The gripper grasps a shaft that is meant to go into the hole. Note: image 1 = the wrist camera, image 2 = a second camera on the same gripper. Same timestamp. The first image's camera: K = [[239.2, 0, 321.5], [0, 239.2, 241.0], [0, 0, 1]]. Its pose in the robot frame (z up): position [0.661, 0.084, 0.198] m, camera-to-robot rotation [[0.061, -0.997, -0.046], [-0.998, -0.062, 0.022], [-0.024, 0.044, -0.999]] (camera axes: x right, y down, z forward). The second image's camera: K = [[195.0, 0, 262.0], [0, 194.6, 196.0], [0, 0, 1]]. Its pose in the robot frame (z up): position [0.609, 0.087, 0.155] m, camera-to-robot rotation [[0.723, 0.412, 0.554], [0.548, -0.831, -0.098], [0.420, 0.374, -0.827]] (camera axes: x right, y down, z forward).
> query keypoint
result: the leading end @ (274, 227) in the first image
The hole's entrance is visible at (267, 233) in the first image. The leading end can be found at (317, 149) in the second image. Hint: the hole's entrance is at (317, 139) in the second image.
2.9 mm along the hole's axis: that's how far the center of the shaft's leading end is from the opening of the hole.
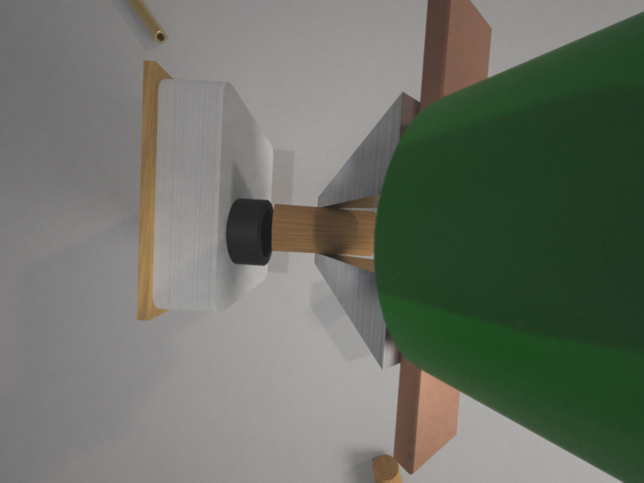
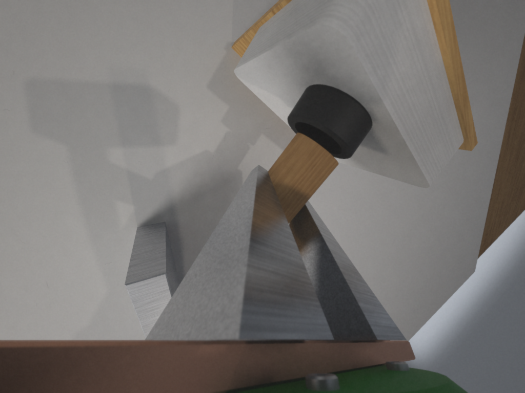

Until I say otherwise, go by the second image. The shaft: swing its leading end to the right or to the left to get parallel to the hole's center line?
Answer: left
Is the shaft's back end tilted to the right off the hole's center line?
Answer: no
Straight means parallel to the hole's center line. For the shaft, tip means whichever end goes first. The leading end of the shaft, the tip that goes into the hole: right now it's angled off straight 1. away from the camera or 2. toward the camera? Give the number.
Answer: 2
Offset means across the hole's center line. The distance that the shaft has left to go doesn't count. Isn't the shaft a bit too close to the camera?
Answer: No
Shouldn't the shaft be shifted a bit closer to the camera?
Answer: Yes
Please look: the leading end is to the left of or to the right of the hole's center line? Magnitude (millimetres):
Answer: right, 2.2 mm
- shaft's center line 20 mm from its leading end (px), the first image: (318, 230)
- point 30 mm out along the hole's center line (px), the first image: (334, 237)
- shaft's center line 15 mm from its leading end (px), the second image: (294, 178)
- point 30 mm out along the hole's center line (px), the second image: (275, 201)
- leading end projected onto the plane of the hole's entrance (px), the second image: (321, 142)
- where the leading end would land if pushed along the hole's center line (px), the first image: (267, 227)
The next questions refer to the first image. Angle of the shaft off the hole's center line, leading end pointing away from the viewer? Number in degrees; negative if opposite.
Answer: -7
